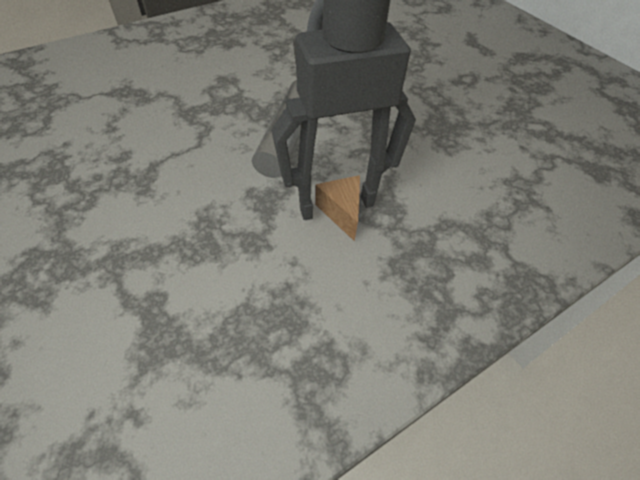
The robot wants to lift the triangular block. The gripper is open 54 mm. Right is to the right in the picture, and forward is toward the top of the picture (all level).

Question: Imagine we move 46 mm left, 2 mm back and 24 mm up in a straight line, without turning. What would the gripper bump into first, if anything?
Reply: The triangular block
